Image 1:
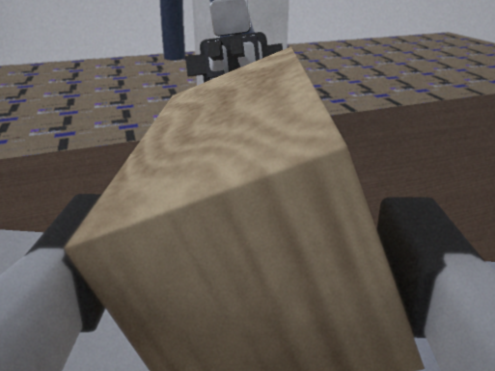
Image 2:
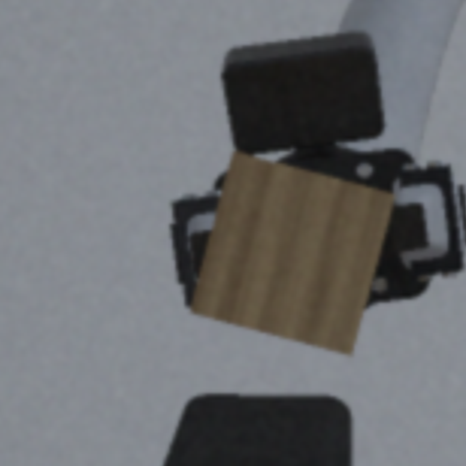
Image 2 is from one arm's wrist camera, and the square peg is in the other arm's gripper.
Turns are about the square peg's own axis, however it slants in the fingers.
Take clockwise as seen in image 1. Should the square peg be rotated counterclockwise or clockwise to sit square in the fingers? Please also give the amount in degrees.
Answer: Clockwise, 23 deg
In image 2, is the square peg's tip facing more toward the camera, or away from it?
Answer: Toward
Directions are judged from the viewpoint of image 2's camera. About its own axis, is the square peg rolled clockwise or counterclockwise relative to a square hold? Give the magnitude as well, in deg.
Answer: Clockwise, 23 deg
